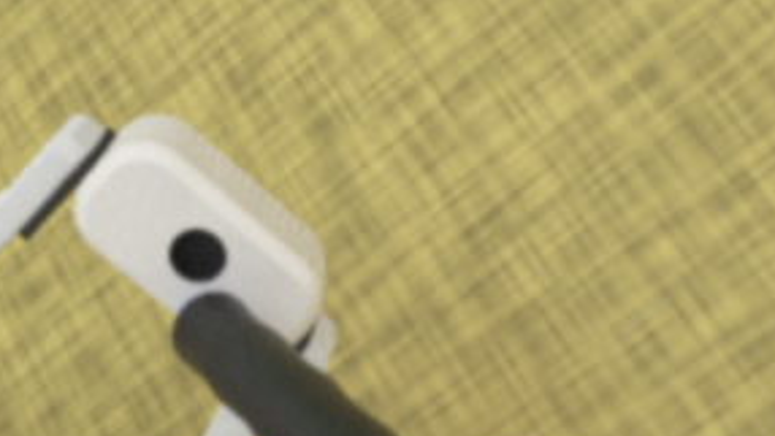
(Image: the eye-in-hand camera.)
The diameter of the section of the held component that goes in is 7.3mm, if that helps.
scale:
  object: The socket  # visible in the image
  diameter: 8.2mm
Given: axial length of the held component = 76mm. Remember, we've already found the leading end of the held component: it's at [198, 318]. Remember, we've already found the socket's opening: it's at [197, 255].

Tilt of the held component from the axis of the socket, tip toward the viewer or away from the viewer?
Away
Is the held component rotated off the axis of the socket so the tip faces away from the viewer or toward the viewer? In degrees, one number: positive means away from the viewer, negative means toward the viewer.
+12
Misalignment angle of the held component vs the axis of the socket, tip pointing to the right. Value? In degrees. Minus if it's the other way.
-23
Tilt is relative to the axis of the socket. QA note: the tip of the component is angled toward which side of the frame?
Left
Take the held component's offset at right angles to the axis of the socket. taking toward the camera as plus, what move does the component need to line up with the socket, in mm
+8.2 mm
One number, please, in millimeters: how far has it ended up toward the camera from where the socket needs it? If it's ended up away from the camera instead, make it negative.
-8.2 mm
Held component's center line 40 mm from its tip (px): [311, 426]
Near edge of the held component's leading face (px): [203, 296]
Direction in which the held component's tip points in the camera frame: [-0.43, -0.27, 0.86]
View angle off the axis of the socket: 22 degrees
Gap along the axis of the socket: 1.5 mm
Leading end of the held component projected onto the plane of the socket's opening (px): [200, 313]
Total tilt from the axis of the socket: 26 degrees
